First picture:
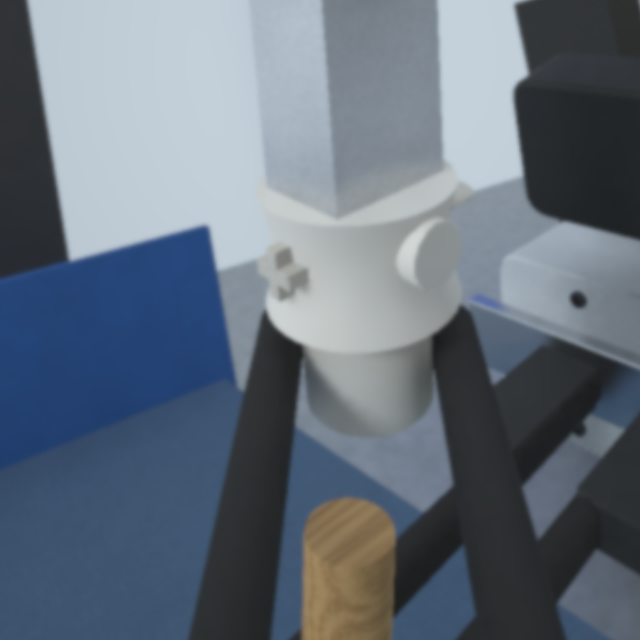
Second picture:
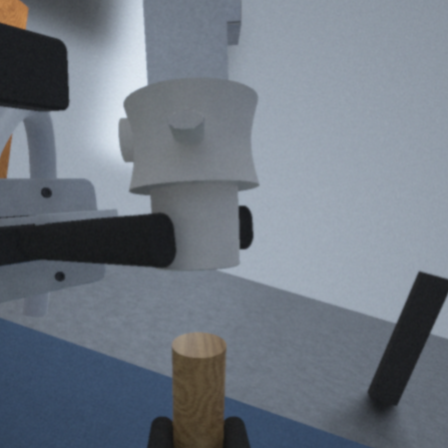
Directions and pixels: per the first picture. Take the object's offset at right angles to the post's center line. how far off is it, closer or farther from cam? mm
farther, 1.7 mm

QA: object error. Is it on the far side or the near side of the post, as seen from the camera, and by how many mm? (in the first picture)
Far side, 1.7 mm

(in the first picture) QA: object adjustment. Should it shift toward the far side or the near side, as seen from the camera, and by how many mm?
Near side, 1.7 mm

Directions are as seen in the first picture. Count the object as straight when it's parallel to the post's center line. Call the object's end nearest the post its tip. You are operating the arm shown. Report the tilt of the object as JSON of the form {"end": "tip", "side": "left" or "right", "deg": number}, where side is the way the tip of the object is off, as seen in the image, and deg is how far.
{"end": "tip", "side": "right", "deg": 5}

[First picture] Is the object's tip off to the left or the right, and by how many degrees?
The right, 5°

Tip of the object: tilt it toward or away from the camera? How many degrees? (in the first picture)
Toward, 9°

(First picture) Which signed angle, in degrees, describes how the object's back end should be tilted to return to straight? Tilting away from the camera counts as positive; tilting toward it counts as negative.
+9°

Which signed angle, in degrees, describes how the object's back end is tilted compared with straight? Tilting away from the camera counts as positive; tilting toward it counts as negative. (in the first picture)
-9°

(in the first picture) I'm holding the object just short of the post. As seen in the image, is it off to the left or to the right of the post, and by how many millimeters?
To the right, 2.6 mm

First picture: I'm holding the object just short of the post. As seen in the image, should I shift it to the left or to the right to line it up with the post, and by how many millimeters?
To the left, 2.6 mm
